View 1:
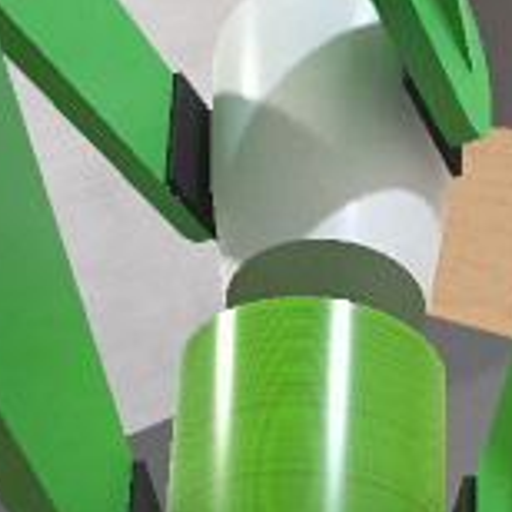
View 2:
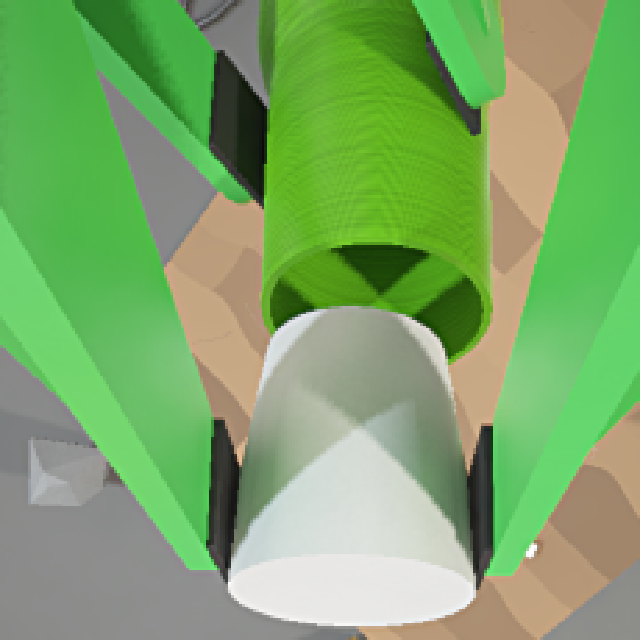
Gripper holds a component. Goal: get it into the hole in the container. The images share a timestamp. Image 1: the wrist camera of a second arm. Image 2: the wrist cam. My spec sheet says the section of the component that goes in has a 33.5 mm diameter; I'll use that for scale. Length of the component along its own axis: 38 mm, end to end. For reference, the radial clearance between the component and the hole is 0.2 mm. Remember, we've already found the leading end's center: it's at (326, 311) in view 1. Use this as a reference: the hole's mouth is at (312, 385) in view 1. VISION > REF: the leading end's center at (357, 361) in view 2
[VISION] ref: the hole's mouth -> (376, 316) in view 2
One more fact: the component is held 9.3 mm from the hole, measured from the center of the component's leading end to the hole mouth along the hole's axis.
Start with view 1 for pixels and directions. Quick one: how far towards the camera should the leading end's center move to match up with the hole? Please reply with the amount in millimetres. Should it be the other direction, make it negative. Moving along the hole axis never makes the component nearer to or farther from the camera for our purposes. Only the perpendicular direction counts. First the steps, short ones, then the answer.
View 1: leading end at (326, 311), hole at (312, 385)
View 2: leading end at (357, 361), hole at (376, 316)
Let g be the gap along the axis, d the offset away from view 1's camera, and s the offset to the right in view 1
s ≈ 1.4 mm
In view 1 it looks 9.7 mm out along the axis: 0.83 g - 0.55 d = 9.7
In view 2 it looks 6.4 mm out along the axis: 0.83 g + 0.48 d + 0.29 s = 6.4
Solving: g = 9.3 mm, d = -3.6 mm
Answer: -3.6
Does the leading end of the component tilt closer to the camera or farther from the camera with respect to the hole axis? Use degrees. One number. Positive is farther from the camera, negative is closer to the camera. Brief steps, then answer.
Leading end at (326, 311)
30 mm back along its center line: (333, 130)
If it were straight, that would be at (333, 130)
The difference has a component of 0.1 px closer to the camera
At about 5.74 px/mm, that's 0.1 / 5.74 = 0.0 mm
Its rear end leans asin(0.0 / 30) = 0° that way
Answer: 0
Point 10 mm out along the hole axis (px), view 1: (315, 322)
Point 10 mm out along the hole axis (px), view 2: (376, 373)
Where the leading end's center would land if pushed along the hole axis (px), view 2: (357, 307)
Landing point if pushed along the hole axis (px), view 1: (323, 371)
